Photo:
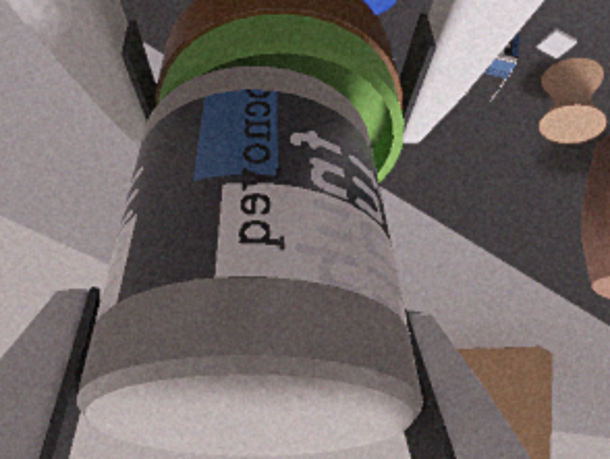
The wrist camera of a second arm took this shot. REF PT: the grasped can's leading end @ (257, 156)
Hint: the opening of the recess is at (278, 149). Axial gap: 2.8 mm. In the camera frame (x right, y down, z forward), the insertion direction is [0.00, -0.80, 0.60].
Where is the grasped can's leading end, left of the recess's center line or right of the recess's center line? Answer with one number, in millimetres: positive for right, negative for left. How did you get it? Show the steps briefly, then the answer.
Leading end at (257, 156), recess at (278, 149)
Gap along the axis ≈ 2.8 mm
Pushed straight in, it lands at (257, 149)
Its miss has a component of 20.9 px left
Scale that way ≈ 3.38 px/mm
Offset = 20.9 / 3.38 = 6.2 mm
=> -6.2

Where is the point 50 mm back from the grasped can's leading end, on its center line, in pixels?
(253, 318)

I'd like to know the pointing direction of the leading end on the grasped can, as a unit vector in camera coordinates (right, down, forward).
[0.00, -0.77, 0.63]

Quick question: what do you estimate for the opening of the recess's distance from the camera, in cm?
13.5 cm

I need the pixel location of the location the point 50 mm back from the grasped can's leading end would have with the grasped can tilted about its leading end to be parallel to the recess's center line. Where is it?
(252, 321)
